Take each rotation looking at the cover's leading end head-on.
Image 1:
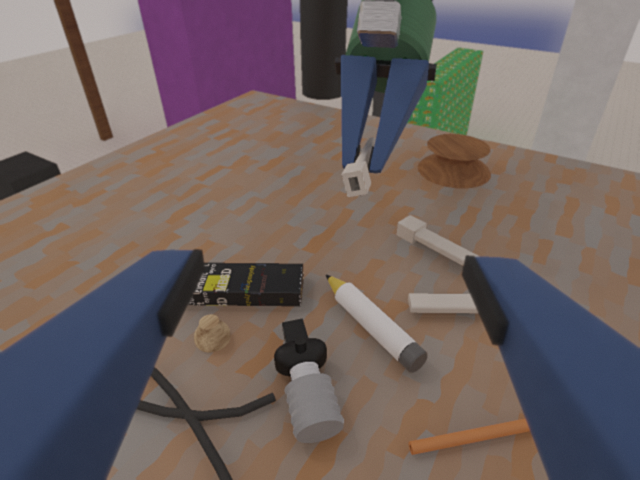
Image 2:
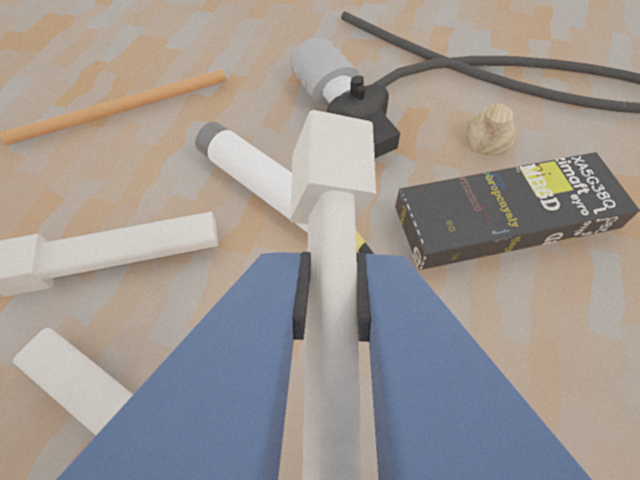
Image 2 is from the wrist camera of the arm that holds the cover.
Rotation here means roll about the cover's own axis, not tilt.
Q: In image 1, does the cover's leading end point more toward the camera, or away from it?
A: Toward
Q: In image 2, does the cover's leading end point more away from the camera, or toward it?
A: Away
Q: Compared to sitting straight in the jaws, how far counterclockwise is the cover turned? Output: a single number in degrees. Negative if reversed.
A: 17
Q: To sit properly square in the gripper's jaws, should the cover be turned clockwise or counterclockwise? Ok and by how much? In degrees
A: Clockwise, 17 degrees
